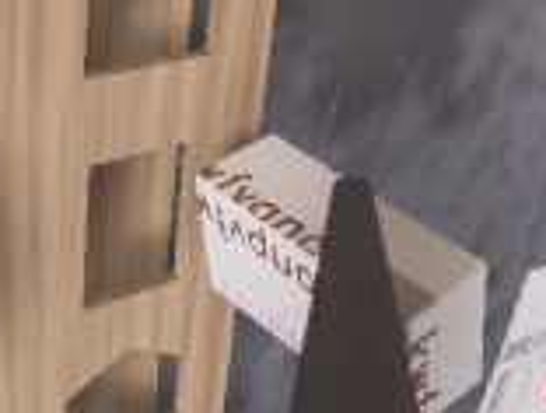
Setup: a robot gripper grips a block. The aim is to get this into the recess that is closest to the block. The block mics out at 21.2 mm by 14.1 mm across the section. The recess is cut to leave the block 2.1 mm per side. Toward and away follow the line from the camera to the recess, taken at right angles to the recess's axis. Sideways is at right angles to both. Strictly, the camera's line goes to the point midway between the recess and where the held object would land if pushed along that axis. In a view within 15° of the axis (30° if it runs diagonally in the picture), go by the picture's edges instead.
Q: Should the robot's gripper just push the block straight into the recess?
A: No. Tilt the block's back end 2 deg away from the camera, pivoting on its leading end. Turn it 13 deg clockwise, as seen from its back end. Move the block 11.6 mm down in the image and 5.9 mm toward the camera. Then push it straight in.

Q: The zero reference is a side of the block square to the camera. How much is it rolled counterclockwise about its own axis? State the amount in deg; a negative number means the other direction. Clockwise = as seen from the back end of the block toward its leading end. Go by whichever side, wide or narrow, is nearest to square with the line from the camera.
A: -36
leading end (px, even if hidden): [240, 209]
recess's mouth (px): [137, 226]
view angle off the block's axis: 49 deg
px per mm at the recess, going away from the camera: 4.6
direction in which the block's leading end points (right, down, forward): [-0.67, -0.29, 0.68]
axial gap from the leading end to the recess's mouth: 8.5 mm
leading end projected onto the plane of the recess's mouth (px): [205, 184]
